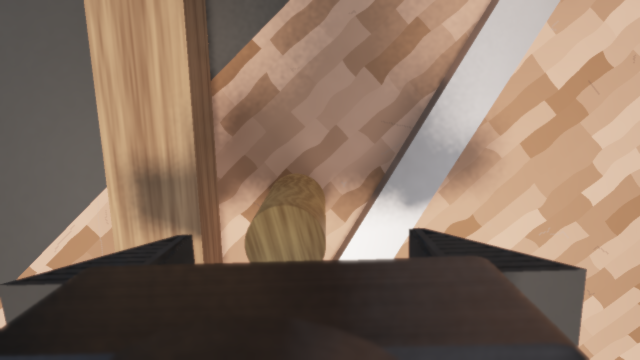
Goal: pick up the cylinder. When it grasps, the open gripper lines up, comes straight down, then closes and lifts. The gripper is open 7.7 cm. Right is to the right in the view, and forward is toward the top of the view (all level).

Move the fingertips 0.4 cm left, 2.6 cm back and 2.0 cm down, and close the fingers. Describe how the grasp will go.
The fingers miss it, and close on air.
